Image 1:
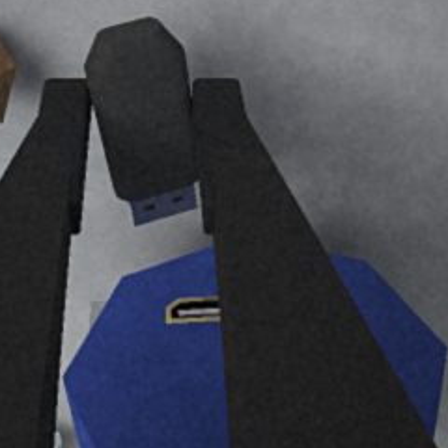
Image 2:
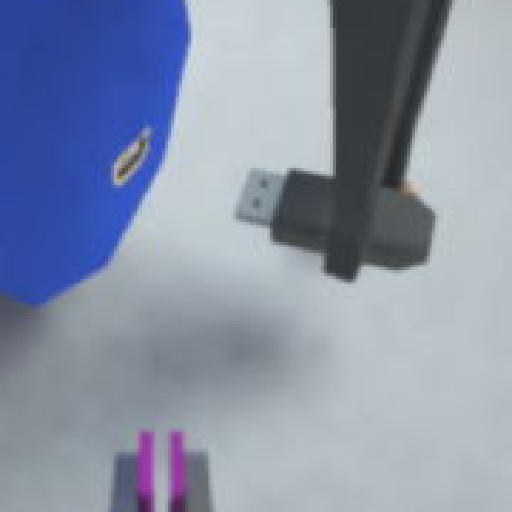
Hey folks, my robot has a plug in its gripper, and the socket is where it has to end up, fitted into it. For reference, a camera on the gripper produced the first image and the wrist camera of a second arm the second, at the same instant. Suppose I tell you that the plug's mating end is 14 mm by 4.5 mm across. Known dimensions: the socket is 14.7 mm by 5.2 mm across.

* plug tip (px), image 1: (163, 211)
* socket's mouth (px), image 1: (202, 309)
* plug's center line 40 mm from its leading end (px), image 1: (132, 52)
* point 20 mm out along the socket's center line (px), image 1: (201, 246)
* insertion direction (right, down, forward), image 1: [0.06, 0.84, 0.55]
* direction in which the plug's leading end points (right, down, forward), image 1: [0.16, 0.81, 0.56]
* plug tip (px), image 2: (242, 195)
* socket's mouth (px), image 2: (131, 159)
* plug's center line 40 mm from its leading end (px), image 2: (411, 234)
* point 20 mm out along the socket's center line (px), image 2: (211, 185)
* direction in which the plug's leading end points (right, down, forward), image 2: [-0.92, -0.20, 0.33]
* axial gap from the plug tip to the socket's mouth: 25.2 mm
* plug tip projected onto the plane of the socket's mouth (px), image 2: (145, 164)
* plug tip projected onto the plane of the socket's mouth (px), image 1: (168, 291)

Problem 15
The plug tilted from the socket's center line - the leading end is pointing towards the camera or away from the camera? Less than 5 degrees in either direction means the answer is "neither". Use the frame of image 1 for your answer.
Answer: neither

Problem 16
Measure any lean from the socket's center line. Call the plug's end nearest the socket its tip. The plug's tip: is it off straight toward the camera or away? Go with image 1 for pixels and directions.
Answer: Away, by 2°.

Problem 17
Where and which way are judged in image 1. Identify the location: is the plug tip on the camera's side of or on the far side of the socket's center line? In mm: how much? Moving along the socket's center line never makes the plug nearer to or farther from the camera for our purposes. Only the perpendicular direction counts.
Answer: far side, 6.0 mm

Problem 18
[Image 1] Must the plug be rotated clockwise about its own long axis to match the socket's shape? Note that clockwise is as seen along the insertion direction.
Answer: yes

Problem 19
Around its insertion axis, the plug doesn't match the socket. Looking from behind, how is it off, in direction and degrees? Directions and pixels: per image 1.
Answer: Counter-clockwise by 14°

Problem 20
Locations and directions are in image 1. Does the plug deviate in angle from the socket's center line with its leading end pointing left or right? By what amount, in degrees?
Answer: right, 5 degrees

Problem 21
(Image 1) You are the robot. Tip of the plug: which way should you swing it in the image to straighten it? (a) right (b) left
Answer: b

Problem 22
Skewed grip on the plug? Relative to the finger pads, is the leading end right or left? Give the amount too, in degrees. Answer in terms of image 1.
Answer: right, 9 degrees

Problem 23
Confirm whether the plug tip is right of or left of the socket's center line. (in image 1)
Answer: left
